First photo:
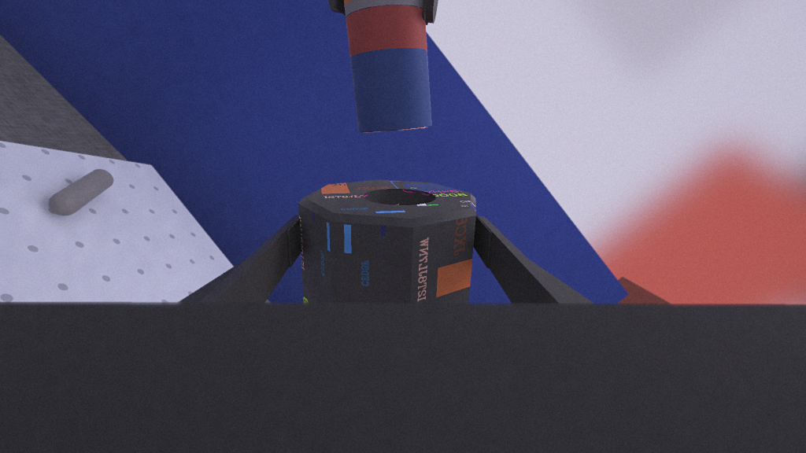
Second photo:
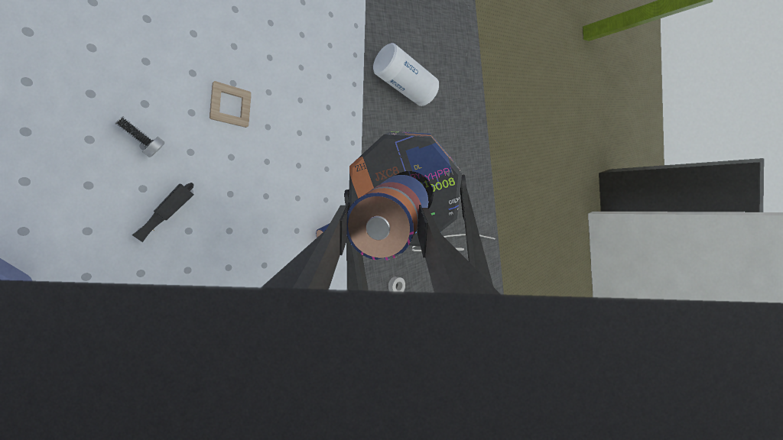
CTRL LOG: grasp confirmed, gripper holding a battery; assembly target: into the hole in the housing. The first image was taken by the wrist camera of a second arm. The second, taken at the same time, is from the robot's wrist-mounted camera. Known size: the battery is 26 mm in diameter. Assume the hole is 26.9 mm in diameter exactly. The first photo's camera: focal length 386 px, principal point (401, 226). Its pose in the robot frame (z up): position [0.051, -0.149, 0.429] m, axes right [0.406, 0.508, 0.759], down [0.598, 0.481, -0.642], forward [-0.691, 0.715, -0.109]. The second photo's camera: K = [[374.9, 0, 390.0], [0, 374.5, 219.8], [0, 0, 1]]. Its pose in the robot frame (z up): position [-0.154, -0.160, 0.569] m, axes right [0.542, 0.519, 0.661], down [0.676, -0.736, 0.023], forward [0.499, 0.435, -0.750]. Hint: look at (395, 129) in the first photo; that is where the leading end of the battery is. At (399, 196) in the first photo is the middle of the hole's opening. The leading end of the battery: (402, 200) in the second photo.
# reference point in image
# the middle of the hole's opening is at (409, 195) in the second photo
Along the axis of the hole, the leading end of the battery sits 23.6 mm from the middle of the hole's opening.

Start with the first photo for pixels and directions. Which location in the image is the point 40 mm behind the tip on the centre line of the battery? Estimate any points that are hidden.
(384, 3)
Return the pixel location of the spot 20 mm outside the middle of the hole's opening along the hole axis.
(400, 140)
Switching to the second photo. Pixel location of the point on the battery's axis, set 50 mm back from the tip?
(378, 227)
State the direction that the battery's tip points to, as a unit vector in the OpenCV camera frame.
[0.21, -0.25, 0.95]
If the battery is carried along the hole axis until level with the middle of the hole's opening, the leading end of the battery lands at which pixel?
(405, 191)
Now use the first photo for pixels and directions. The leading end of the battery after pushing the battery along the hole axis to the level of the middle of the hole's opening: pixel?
(394, 194)
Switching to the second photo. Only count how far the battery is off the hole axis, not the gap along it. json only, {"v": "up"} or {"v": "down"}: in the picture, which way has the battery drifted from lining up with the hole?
{"v": "up"}
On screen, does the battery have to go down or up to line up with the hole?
Down
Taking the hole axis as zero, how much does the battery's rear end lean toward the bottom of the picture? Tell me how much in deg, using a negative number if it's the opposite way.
-1
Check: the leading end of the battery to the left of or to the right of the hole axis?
left
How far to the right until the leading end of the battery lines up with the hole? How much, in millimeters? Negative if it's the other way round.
2.2
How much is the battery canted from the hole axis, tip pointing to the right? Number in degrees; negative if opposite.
6
